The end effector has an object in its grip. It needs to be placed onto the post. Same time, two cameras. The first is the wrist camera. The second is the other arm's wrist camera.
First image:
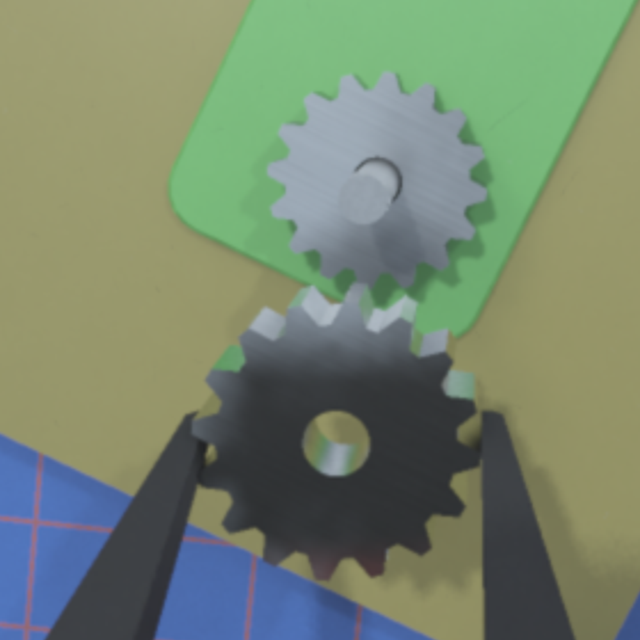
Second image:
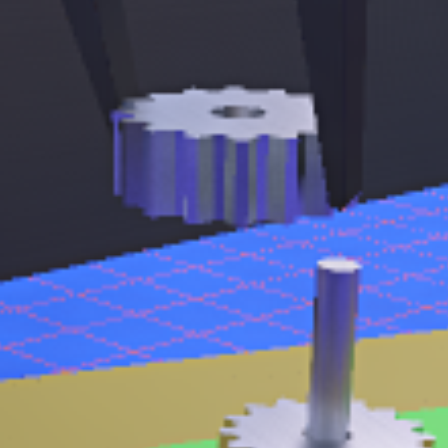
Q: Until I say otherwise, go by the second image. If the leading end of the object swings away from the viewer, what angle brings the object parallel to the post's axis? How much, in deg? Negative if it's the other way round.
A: -1.4

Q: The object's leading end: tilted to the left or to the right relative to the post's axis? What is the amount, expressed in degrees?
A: 1.8 deg right

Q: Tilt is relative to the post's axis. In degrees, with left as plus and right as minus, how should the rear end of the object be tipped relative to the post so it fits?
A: -1.8°

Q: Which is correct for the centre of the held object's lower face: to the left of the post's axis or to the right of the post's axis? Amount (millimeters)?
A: 16.7 mm left

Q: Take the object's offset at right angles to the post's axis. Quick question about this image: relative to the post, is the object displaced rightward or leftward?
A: It's displaced leftward.

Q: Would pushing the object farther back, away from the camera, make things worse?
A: No

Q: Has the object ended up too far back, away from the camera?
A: No
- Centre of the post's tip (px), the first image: (363, 199)
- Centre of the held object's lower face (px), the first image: (346, 415)
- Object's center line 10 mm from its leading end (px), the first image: (338, 437)
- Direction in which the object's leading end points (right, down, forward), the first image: [0.01, -0.15, 0.99]
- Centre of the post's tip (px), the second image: (338, 264)
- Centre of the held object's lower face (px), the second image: (236, 193)
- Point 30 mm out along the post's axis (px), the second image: (351, 83)
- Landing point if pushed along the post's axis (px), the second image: (231, 296)
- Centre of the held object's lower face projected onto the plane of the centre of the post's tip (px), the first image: (356, 387)
